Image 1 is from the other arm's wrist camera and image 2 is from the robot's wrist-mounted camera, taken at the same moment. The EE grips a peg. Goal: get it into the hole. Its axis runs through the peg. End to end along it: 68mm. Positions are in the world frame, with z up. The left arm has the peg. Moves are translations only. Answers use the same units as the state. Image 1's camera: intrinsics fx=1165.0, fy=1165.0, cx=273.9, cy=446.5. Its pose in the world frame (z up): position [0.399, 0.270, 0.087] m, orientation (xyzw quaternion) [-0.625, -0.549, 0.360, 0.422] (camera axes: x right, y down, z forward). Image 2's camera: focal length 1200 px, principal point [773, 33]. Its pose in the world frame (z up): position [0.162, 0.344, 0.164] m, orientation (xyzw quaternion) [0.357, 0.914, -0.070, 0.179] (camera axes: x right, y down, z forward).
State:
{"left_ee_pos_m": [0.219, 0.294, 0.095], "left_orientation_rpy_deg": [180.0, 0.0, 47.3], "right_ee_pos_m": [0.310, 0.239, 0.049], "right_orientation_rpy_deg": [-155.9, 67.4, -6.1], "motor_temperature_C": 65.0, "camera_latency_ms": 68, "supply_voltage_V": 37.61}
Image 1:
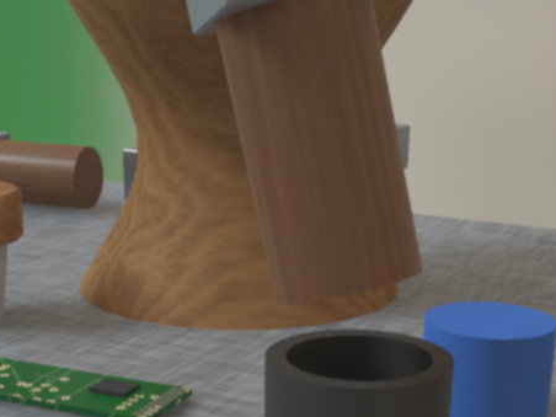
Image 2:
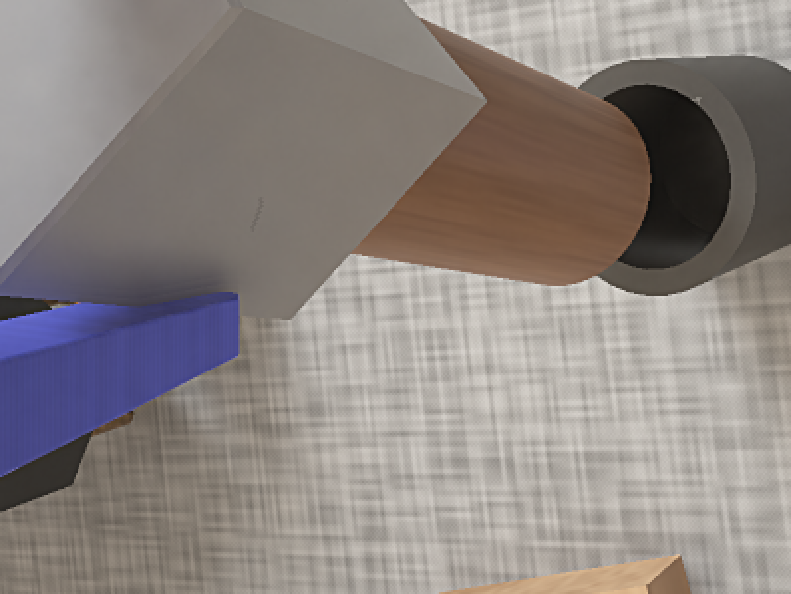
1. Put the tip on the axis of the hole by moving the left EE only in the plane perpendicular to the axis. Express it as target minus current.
[-0.003, 0.003, 0.000]

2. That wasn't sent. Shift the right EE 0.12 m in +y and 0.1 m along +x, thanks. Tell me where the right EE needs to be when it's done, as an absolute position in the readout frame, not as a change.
[0.410, 0.359, 0.049]
